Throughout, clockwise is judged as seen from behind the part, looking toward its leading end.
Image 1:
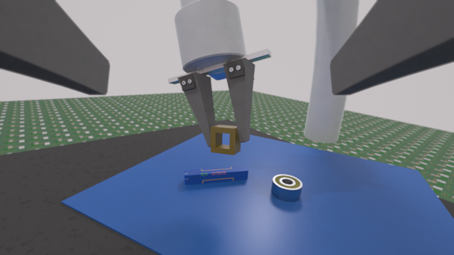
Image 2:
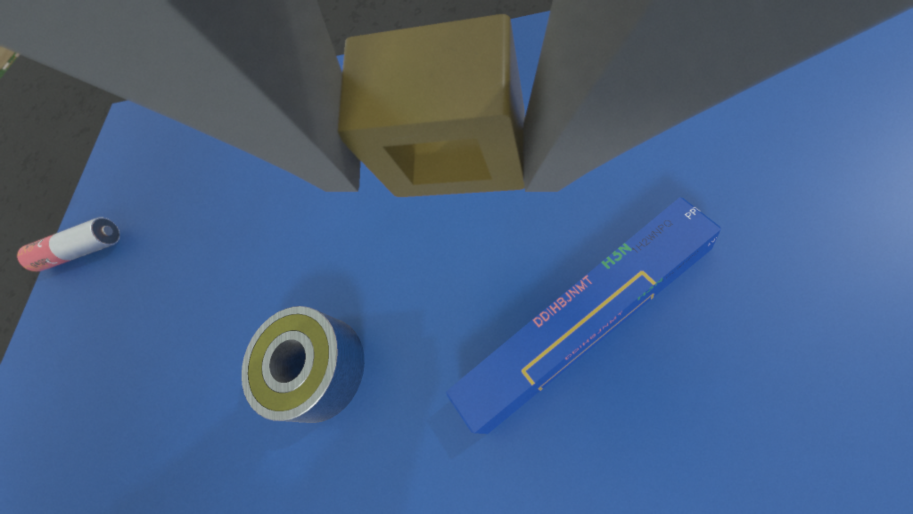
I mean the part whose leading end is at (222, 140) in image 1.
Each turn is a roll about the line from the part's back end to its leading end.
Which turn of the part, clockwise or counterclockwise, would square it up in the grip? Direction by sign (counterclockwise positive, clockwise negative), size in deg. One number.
-13
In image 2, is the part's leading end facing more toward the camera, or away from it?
away
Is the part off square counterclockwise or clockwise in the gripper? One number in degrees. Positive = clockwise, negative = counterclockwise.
-13
